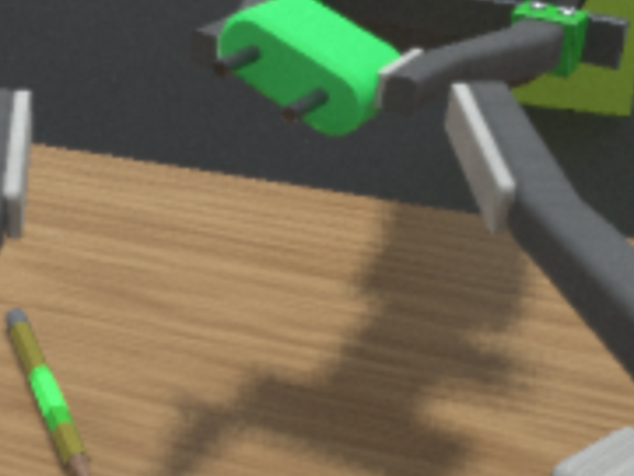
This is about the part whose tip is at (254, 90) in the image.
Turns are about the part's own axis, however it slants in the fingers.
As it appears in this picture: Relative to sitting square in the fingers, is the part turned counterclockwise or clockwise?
clockwise

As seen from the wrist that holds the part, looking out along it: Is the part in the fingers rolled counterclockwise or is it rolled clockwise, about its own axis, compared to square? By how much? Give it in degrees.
counterclockwise, 20.4 degrees
